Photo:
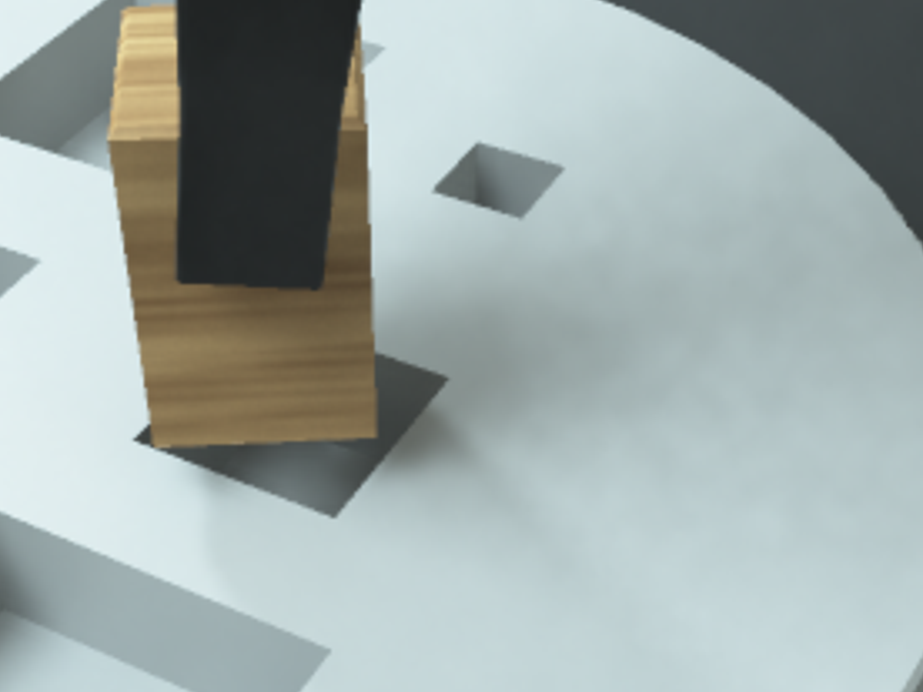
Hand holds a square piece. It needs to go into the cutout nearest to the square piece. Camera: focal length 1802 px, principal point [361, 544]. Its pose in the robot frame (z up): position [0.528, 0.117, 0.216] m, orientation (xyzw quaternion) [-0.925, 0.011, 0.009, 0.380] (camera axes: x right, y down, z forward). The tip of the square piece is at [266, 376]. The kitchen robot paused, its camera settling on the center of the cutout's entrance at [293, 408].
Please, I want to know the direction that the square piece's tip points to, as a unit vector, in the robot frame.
[0.00, 0.00, -1.00]
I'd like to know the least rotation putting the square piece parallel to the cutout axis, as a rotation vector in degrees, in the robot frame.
[0, 0, 0]
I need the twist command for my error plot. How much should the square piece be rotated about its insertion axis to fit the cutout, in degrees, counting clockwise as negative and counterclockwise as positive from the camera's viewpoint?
-31.8°
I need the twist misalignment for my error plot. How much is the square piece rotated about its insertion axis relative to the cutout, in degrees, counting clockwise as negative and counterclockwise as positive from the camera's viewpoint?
31.8°
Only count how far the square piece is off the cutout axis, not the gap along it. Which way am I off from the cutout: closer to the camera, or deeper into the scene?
Closer to the camera.
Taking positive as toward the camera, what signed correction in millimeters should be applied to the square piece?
-1.8 mm
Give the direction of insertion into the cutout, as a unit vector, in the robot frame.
[0.00, 0.00, -1.00]
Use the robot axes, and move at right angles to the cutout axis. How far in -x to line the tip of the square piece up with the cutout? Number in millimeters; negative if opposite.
-3.8
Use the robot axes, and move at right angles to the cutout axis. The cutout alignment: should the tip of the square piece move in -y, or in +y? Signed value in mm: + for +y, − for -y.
+2.1
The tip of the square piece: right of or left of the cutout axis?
Left
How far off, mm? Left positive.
3.9 mm
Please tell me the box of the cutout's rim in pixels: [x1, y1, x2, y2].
[132, 311, 450, 518]
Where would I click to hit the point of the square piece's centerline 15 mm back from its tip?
[259, 298]
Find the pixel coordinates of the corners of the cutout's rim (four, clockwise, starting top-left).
[257, 311], [450, 377], [334, 518], [132, 440]
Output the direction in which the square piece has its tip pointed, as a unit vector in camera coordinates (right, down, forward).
[0.03, 0.70, 0.71]
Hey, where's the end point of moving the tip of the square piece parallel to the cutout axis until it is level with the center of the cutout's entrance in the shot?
[269, 417]
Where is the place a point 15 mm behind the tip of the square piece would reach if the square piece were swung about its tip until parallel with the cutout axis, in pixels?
[259, 298]
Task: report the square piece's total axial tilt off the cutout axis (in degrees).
0.2°
